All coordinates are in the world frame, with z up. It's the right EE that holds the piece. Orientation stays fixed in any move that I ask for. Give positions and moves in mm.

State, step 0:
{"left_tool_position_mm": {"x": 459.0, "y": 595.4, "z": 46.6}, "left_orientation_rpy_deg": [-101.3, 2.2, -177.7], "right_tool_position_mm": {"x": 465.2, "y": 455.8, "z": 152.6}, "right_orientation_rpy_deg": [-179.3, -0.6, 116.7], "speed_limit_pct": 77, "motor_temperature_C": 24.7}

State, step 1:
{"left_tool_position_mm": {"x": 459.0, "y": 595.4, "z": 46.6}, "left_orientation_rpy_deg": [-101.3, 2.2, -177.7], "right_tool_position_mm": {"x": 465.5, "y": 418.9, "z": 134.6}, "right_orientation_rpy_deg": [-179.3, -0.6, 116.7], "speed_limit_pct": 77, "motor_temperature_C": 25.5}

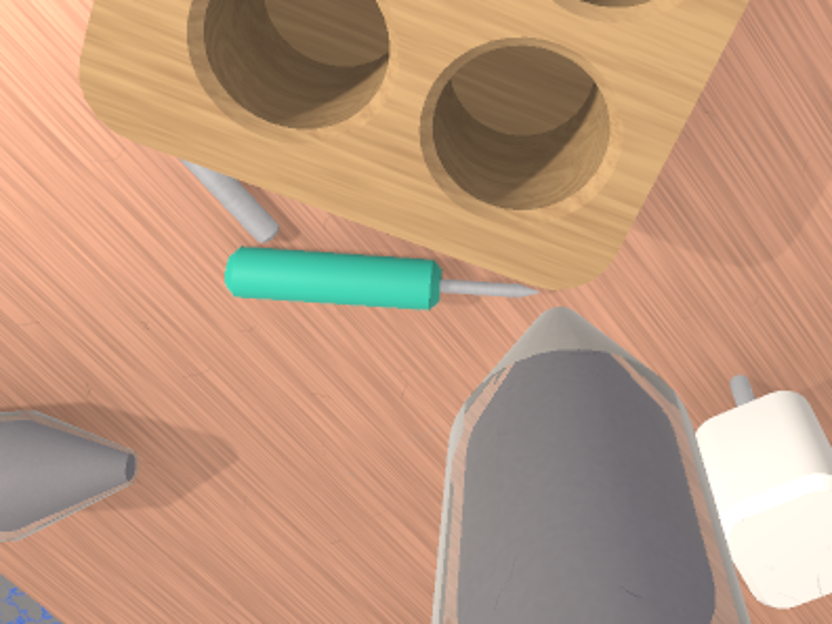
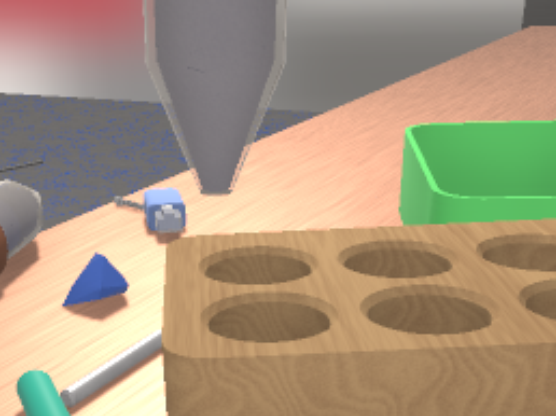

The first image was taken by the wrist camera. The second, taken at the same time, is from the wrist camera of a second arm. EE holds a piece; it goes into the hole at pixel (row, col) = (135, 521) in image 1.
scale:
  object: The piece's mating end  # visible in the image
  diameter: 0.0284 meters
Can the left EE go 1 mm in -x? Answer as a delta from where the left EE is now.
{"x": -1.0, "y": 0.0, "z": 0.0}
